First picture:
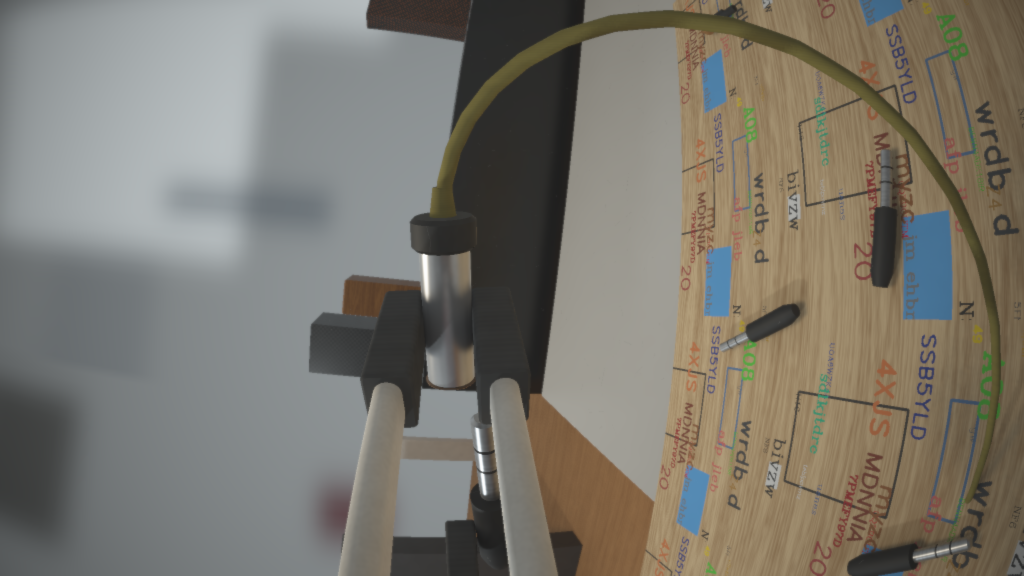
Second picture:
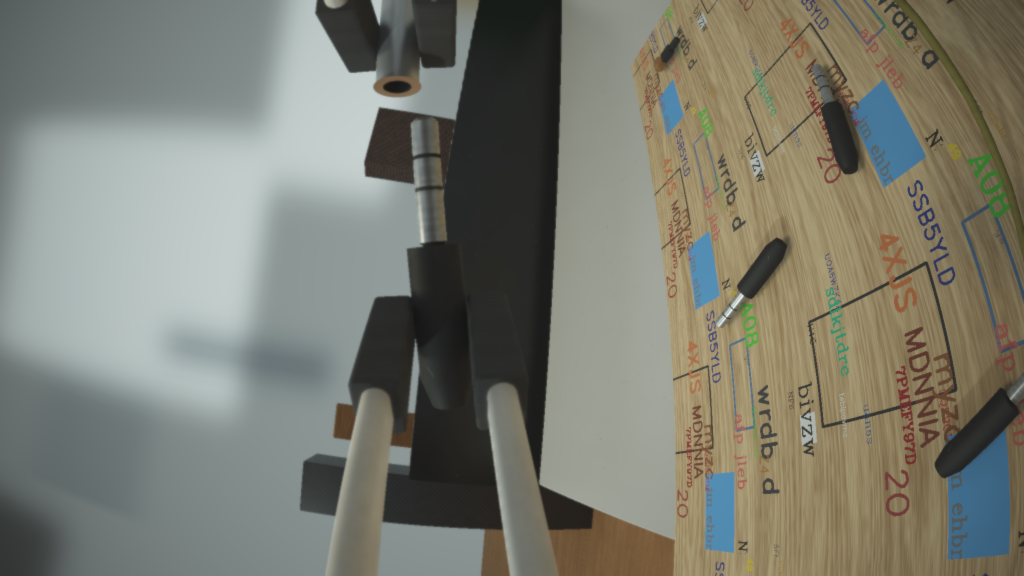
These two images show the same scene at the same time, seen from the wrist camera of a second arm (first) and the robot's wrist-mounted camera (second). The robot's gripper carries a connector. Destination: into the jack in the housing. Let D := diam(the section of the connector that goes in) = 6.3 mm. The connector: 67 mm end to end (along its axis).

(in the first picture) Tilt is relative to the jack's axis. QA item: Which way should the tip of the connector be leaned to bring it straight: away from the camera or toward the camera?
The tip should be leaned 5.9° away from the camera.
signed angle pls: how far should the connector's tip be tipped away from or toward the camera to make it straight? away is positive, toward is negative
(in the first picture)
+5.9°
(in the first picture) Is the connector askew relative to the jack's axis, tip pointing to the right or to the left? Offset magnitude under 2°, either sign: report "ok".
Left
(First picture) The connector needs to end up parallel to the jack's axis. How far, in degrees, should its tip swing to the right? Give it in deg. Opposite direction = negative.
+3.2
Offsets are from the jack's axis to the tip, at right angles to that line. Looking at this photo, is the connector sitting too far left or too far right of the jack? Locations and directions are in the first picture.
It's sitting too far right.
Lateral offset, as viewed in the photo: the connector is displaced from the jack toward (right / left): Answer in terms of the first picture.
Right
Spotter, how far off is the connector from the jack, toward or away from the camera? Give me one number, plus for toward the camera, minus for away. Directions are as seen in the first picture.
+2.4 mm
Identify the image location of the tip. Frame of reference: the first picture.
(482, 417)
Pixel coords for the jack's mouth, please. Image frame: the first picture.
(451, 377)
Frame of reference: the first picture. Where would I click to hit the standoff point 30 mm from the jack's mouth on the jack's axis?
(458, 472)
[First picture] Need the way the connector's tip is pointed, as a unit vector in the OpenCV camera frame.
[-0.05, -0.90, -0.43]
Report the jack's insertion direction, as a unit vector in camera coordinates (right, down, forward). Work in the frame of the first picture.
[-0.01, -0.94, -0.33]
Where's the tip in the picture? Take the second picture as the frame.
(424, 119)
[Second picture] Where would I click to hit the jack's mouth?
(397, 87)
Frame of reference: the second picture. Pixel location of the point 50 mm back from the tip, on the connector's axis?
(441, 332)
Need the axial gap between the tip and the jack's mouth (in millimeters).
10.3 mm
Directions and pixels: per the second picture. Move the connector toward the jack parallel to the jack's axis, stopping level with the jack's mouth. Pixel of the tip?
(424, 81)
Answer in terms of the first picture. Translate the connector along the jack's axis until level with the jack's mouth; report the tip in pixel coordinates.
(481, 380)
